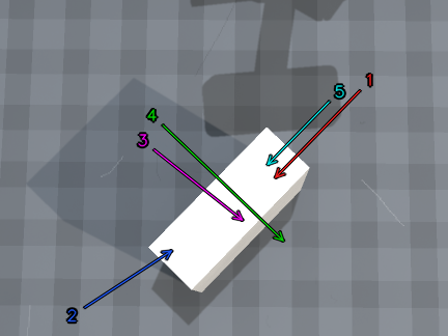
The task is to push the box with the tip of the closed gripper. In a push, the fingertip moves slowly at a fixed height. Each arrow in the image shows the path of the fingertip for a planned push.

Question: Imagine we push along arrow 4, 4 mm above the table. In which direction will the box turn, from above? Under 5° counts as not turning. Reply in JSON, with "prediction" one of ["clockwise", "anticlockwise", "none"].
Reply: {"prediction": "clockwise"}
